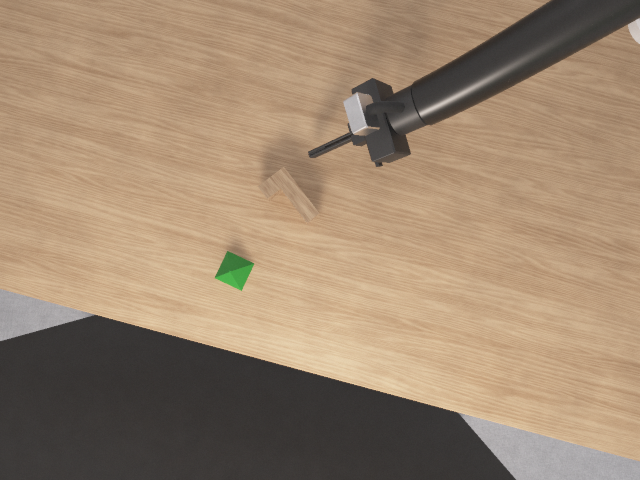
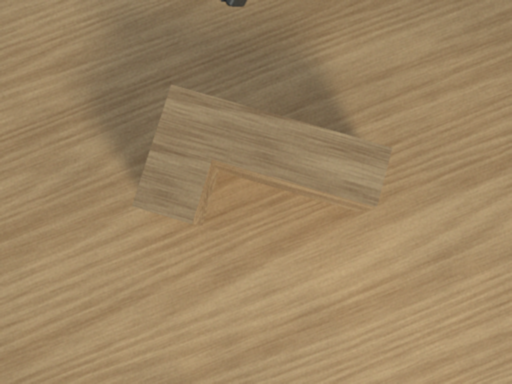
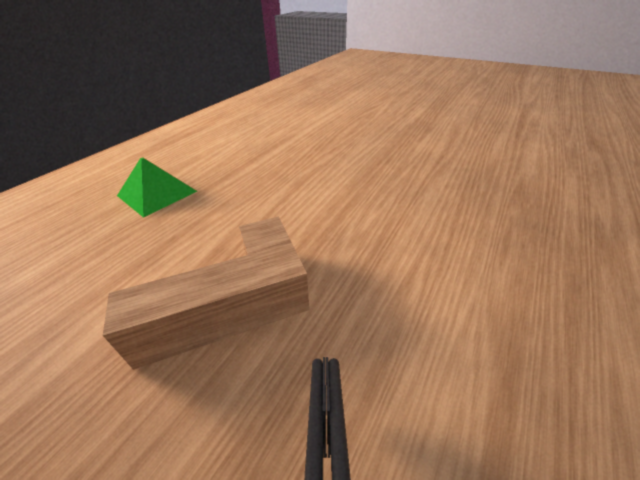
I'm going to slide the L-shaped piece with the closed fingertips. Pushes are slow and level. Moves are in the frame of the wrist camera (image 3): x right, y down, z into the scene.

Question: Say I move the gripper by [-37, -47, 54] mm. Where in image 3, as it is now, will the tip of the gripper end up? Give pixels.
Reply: [260, 252]

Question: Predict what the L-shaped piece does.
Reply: It slides, and turns counterclockwise by about 40° (seen from above).

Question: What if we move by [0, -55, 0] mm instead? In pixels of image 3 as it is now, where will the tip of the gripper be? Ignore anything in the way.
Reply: [325, 238]

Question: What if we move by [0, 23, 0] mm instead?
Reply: [325, 433]

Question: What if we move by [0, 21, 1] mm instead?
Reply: [325, 425]

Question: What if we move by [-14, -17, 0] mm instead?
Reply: [290, 334]
